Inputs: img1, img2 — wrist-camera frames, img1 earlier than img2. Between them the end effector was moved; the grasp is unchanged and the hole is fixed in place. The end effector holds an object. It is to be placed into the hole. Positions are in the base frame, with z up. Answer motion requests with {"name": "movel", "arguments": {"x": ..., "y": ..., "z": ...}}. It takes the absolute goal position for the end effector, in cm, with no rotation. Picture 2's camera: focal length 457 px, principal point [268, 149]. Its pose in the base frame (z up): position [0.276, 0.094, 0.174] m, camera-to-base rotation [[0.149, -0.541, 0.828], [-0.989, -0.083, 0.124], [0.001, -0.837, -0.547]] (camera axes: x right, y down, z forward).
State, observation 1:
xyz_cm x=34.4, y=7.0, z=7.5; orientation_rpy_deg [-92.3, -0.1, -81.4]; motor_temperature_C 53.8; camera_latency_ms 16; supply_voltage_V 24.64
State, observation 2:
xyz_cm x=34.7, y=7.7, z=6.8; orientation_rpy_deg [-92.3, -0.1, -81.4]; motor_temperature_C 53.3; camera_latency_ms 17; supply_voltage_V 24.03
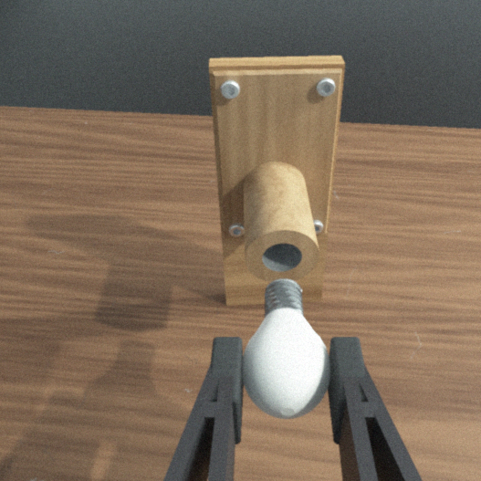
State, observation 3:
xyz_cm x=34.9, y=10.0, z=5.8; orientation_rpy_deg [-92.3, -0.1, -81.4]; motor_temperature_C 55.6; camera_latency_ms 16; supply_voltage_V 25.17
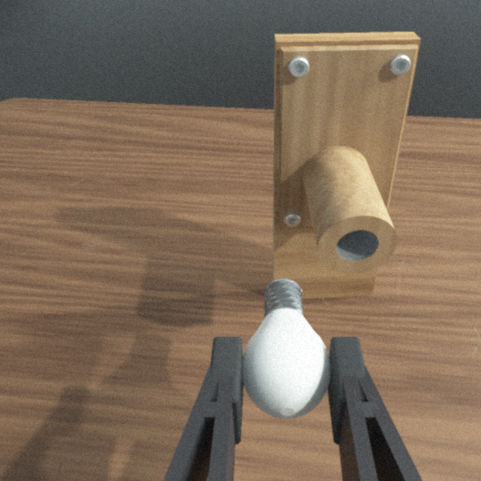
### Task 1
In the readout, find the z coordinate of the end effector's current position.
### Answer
5.8 cm
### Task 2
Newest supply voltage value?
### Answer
25.17 V
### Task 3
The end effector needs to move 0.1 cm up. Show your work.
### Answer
Now at x=34.9, y=10.0, z=5.8
Move by x=0.0, y=0.0, z=0.1
x: 34.9 + 0.0 = 34.9
y: 10.0 + 0.0 = 10.0
z: 5.8 + 0.1 = 5.9
=> {"name": "movel", "arguments": {"x": 34.9, "y": 10.0, "z": 5.9}}
